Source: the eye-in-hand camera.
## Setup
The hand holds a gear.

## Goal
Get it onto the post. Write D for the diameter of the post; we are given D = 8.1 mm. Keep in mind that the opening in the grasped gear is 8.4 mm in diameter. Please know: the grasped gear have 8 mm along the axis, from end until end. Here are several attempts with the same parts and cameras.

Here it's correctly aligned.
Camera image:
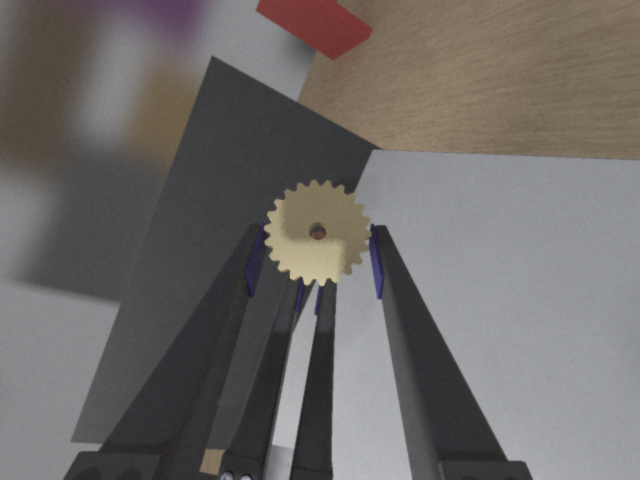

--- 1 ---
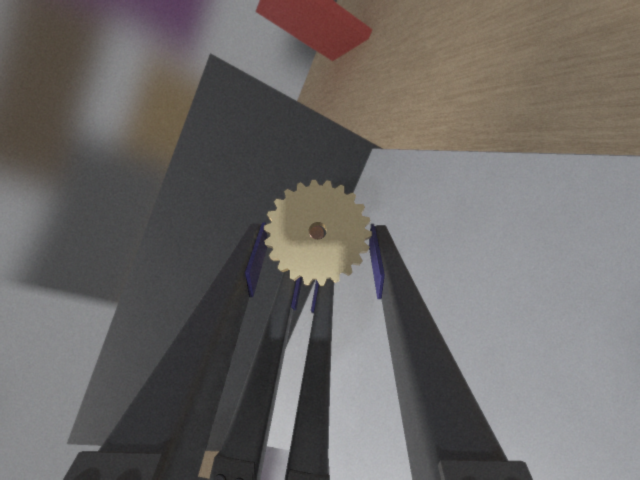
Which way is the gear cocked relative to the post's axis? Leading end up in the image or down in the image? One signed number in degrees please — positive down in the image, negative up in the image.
1
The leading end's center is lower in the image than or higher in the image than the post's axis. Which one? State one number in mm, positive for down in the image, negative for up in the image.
1.5
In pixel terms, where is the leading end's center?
(318, 234)
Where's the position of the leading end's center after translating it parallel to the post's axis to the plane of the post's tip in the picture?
(318, 235)
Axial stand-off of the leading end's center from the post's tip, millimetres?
Can't tell exactly when looking along the axis: about 0 to 10 mm. A side view would help.

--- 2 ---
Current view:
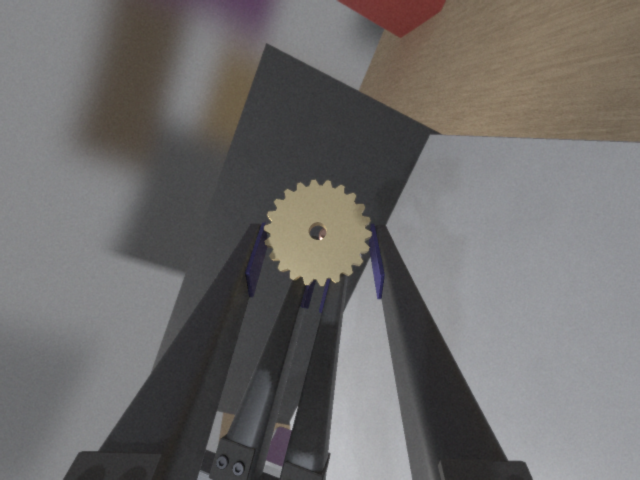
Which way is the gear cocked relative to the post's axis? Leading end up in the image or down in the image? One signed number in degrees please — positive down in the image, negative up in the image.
2
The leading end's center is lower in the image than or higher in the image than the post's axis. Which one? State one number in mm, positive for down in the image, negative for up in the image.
0.3
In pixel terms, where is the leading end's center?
(318, 234)
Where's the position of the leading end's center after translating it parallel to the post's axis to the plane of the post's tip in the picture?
(320, 235)
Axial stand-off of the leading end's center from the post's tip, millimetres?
Can't tell exactly when looking along the axis: about 0 to 11 mm. A side view would help.

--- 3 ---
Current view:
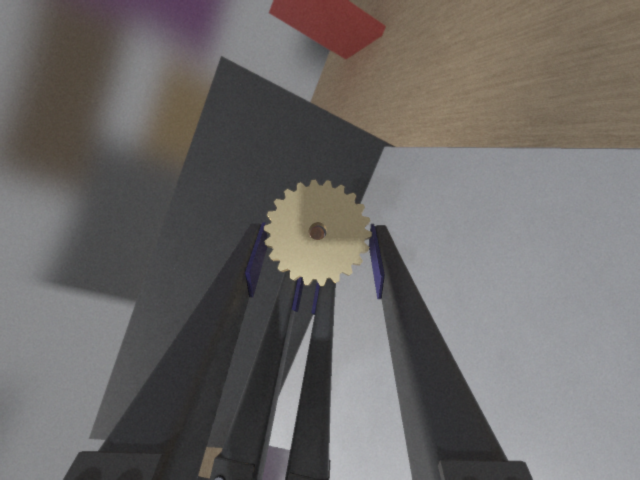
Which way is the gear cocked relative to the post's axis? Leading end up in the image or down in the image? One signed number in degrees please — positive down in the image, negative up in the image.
0
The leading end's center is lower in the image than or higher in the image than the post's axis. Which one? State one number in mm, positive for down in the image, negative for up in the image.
0.6
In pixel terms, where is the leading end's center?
(318, 234)
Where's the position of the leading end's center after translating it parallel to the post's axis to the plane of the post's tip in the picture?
(318, 235)
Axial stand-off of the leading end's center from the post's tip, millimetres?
Can't tell exactly when looking along the axis: about 0 to 9 mm. A side view would help.

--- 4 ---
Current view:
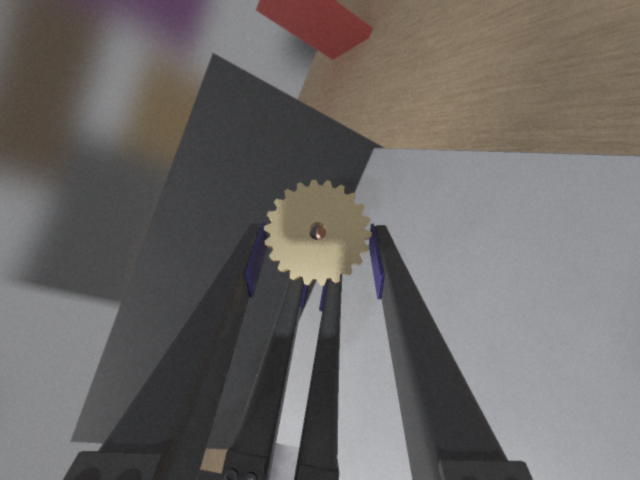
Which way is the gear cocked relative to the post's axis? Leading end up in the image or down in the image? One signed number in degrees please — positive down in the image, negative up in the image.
0
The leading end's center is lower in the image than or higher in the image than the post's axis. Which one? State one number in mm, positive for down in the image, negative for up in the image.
2.3
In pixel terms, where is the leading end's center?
(318, 234)
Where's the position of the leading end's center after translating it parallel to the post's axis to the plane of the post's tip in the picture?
(318, 236)
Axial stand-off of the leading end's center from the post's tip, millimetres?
Can't tell exactly when looking along the axis: about 0 to 13 mm. A side view would help.

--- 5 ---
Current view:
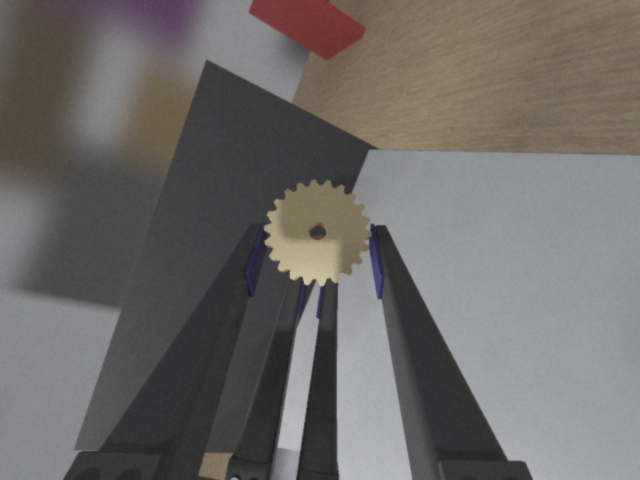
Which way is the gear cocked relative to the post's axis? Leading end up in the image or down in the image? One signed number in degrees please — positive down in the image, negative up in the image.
0
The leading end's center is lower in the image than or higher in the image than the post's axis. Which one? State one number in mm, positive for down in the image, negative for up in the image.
-1.6
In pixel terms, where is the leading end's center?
(318, 234)
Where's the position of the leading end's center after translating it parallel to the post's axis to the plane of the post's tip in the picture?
(318, 238)
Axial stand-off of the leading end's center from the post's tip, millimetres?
Can't tell exactly when looking along the axis: about 0 to 18 mm. A side view would help.

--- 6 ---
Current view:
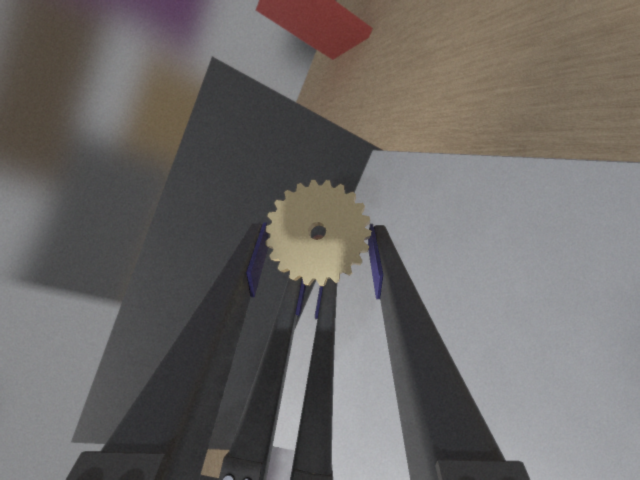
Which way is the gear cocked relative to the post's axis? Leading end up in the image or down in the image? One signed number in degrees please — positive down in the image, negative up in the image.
1
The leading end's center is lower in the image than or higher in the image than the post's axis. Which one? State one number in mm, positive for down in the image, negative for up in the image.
-2.2
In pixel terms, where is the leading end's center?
(319, 234)
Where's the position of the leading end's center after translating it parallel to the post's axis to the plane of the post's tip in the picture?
(319, 238)
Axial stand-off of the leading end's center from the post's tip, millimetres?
Can't tell exactly when looking along the axis: about 0 to 18 mm. A side view would help.

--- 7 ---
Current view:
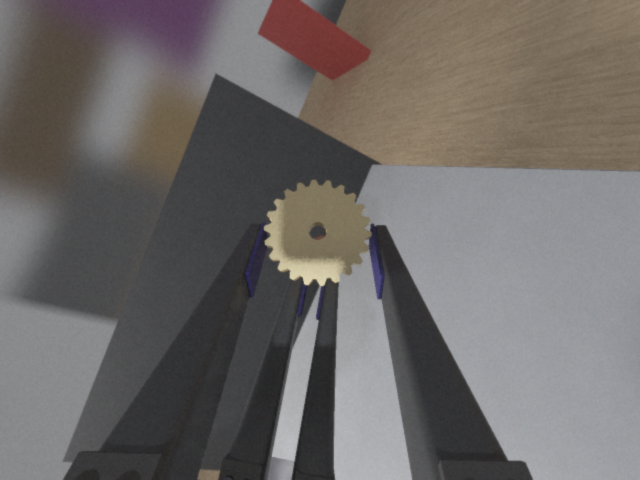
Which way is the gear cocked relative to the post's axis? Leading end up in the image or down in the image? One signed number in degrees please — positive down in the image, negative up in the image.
-3
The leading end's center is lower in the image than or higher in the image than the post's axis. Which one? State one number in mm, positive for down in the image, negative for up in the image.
-1.0
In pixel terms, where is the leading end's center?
(318, 234)
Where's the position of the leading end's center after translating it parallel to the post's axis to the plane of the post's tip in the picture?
(318, 239)
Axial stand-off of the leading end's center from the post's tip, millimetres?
Can't tell exactly when looking along the axis: about 1 to 20 mm. A side view would help.
